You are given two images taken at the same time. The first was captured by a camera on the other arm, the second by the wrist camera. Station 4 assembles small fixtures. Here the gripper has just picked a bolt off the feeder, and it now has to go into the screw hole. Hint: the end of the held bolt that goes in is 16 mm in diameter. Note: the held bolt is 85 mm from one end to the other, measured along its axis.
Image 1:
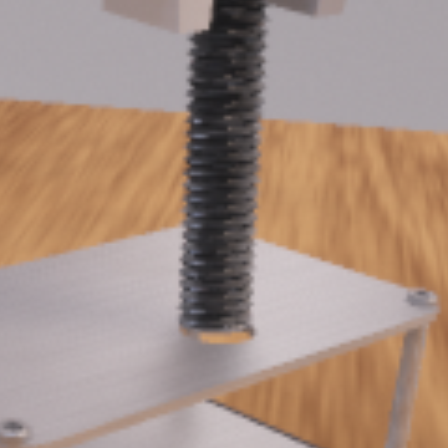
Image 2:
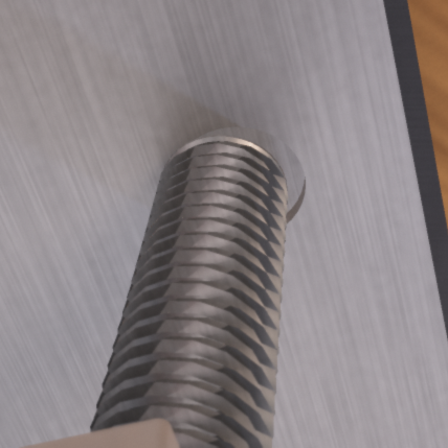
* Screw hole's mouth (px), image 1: (217, 329)
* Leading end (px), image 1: (214, 323)
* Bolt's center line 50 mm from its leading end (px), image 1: (225, 78)
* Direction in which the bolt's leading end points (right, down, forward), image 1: [0.01, 0.90, 0.43]
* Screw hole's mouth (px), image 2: (237, 186)
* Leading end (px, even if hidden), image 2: (223, 187)
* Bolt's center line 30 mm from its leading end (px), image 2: (194, 358)
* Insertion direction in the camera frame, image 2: [0.09, -0.51, 0.85]
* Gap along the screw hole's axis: 1 mm
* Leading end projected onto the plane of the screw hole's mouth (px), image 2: (223, 184)
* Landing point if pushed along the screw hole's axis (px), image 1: (214, 326)

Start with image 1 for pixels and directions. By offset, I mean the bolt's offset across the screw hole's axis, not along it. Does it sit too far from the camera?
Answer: Yes.

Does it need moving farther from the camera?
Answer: No.

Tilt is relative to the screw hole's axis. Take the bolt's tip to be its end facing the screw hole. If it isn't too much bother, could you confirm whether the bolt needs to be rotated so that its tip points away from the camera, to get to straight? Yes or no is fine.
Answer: Yes

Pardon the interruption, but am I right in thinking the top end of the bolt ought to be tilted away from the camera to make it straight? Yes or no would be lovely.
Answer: No

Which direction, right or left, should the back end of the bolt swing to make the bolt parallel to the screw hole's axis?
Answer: Right

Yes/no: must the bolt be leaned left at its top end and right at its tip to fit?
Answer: no

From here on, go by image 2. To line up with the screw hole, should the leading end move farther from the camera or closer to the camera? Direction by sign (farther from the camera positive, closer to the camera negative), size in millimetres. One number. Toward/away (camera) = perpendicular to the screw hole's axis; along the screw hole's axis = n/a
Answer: 0

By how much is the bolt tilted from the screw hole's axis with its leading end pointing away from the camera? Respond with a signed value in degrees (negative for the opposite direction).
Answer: -1
